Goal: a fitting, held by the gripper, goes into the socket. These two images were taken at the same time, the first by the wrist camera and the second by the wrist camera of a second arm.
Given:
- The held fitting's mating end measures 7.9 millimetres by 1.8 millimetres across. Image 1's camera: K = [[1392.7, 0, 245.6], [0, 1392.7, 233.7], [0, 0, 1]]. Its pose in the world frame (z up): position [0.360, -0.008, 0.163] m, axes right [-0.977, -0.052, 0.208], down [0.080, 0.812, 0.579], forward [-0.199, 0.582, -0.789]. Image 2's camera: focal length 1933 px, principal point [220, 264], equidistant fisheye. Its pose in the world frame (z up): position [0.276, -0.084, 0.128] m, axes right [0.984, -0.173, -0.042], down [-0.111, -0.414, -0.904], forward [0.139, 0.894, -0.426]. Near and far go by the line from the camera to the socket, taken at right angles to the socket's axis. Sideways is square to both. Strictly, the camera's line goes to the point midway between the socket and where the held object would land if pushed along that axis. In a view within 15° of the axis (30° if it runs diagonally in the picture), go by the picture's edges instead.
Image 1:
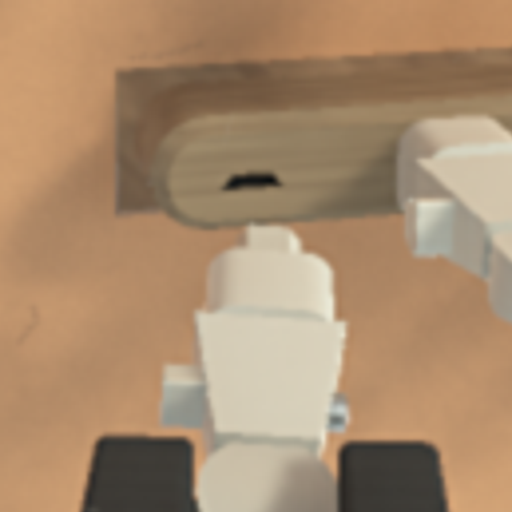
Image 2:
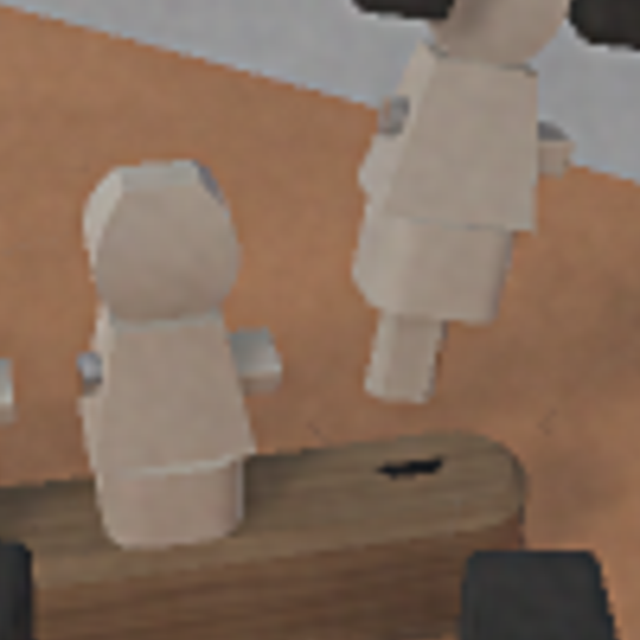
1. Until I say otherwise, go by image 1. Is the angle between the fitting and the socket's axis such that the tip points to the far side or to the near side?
near side

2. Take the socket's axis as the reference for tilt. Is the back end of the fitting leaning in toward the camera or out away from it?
away

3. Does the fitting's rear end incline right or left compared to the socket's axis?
left

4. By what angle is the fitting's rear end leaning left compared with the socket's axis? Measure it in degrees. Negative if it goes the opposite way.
+18

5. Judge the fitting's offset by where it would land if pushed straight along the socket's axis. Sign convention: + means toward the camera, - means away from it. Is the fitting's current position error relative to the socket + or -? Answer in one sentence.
The error is -.

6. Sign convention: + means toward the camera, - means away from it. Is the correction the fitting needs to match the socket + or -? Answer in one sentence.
The correction is +.

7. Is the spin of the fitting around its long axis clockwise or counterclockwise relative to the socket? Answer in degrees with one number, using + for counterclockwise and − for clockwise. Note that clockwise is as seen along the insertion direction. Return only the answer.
-2

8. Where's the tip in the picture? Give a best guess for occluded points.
[268, 231]

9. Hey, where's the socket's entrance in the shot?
[252, 180]

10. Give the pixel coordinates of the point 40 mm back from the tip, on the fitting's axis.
[265, 469]

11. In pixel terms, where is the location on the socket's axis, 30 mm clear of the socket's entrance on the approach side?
[312, 280]

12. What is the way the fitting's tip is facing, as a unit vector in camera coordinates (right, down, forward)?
[0.02, -0.61, 0.79]

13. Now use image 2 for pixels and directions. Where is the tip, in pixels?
[400, 397]

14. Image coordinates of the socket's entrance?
[412, 468]

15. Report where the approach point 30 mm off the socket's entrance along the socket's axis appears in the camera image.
[429, 247]

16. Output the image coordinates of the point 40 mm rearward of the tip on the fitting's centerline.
[481, 42]

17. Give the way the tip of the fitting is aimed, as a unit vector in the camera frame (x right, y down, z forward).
[-0.17, 0.92, 0.35]

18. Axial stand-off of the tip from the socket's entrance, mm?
6.8 mm

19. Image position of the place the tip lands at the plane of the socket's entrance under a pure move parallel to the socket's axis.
[397, 443]

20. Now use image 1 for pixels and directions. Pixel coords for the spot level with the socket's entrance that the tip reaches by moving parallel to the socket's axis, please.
[256, 211]
